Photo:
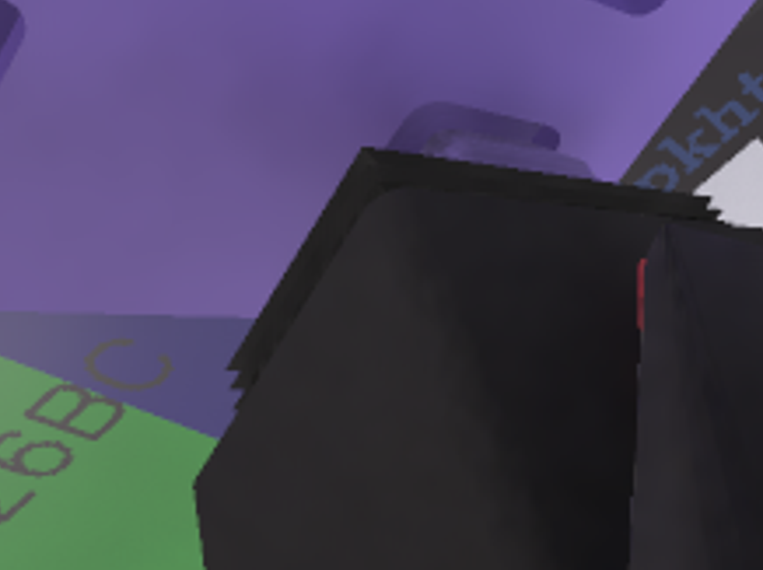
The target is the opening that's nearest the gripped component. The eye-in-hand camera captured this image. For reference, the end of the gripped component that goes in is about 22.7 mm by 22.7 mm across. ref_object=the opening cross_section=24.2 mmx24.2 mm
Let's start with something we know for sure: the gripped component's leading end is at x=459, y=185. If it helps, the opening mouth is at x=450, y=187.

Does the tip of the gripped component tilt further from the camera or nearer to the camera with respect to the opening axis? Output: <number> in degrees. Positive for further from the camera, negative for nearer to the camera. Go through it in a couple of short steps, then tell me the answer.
Tip at x=459, y=185
30 mm back along its center line: x=565, y=399
If it were straight, that would be at x=565, y=399
The difference has a component of 0.5 px nearer to the camera
At about 4.66 px/mm, that's 0.5 / 4.66 = 0.1 mm
Its tail end leans asin(0.1 / 30) = 0° that way
Final answer: 0
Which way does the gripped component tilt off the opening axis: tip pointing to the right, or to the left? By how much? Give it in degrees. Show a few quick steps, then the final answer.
Tip at x=459, y=185
30 mm back along its center line: x=565, y=399
If it were straight, that would be at x=565, y=399
The difference has a component of 0.1 px to the left
At about 10.58 px/mm, that's 0.1 / 10.58 = 0.0 mm
Its tail end leans asin(0.0 / 30) = 0° that way
Final answer: 0 degrees
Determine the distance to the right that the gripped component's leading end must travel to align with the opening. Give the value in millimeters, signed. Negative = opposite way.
-1.1
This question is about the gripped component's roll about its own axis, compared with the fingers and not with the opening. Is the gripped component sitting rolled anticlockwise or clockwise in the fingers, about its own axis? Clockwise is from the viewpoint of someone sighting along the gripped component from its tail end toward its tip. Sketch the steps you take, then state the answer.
Across its tip, its midline runs from x=428, y=234 to x=492, y=135
Square in the fingers, that would run from x=443, y=233 to x=477, y=135
So it's rolled about 16° clockwise
Final answer: Clockwise
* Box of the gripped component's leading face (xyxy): [370, 125, 543, 238]
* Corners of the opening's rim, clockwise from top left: x=420, y=95, x=571, y=131, x=475, y=262, x=316, y=249
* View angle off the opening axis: 51 degrees
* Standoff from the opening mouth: 2.6 mm
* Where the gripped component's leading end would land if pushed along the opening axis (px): x=452, y=171
